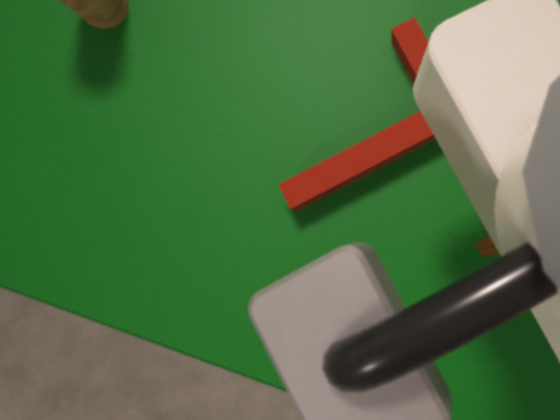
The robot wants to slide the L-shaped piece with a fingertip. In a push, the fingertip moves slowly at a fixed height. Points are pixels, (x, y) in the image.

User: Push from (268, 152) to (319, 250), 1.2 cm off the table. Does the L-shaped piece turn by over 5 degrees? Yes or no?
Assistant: Yes
